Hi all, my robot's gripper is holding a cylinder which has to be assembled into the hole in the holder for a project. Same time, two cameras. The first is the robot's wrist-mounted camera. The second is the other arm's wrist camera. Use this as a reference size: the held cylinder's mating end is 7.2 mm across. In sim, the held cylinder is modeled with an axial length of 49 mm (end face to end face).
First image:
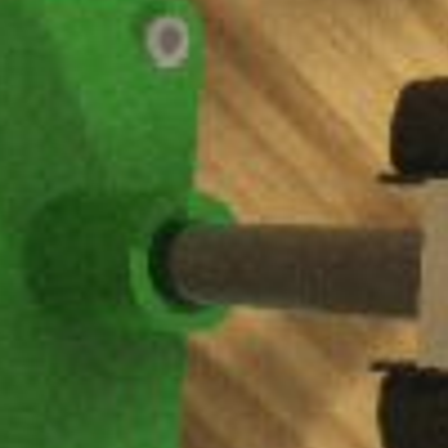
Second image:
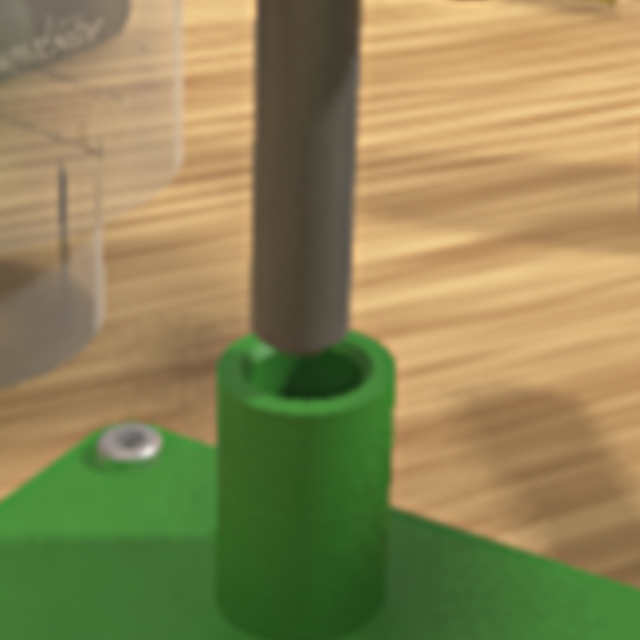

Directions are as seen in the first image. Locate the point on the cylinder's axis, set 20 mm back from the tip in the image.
(334, 269)

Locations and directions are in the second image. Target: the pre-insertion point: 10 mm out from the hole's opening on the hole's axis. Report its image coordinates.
(311, 241)

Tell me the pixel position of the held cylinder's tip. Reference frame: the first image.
(195, 263)

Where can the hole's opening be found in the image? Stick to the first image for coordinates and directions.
(189, 261)

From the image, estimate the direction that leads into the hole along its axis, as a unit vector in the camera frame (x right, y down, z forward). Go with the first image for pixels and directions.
[-0.51, -0.01, 0.86]

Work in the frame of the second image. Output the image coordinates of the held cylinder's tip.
(300, 338)

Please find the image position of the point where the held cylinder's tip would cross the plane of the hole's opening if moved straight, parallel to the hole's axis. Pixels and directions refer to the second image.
(299, 375)

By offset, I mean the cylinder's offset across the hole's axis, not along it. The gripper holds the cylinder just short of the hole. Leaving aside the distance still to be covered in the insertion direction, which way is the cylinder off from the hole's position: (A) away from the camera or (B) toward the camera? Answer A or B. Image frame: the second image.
B

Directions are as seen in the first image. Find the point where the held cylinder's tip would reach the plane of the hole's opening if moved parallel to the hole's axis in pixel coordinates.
(177, 262)

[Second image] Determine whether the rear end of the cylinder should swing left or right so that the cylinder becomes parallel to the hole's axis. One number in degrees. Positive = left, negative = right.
0

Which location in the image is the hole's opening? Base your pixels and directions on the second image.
(307, 366)

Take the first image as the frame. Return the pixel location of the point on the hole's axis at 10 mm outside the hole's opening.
(254, 264)

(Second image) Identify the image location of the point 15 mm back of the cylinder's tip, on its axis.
(305, 144)

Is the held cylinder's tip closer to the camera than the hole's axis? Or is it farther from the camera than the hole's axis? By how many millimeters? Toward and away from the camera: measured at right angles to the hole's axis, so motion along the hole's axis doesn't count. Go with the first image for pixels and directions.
1.4 mm closer

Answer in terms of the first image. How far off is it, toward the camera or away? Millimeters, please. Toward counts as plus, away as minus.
+1.4 mm
